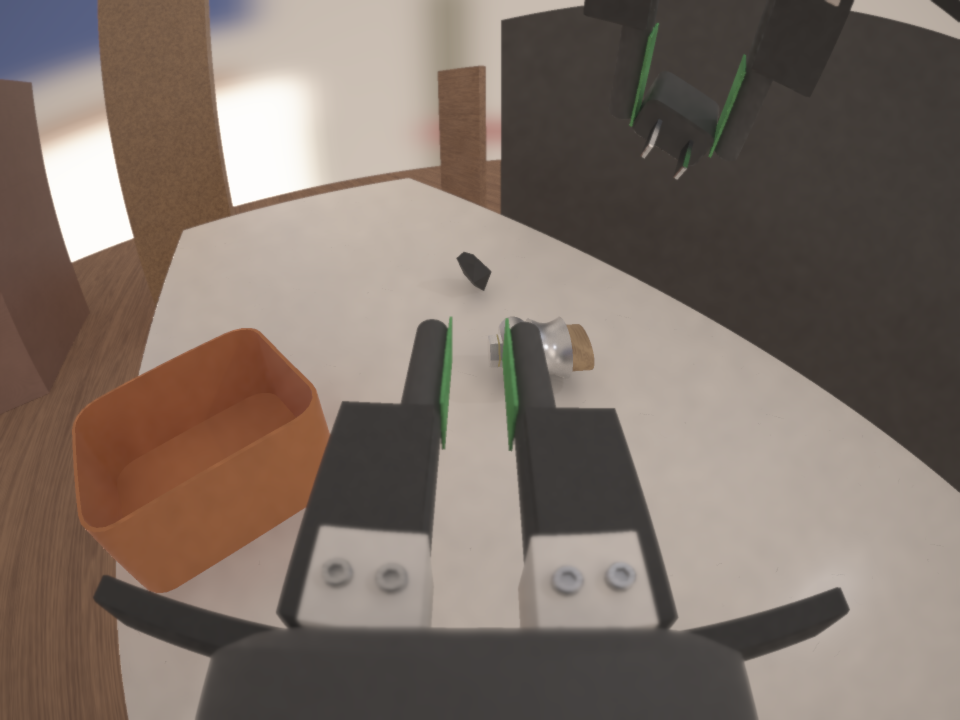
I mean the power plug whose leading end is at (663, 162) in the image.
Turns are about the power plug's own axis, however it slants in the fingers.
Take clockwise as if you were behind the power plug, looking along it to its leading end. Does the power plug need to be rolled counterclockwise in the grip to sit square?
No
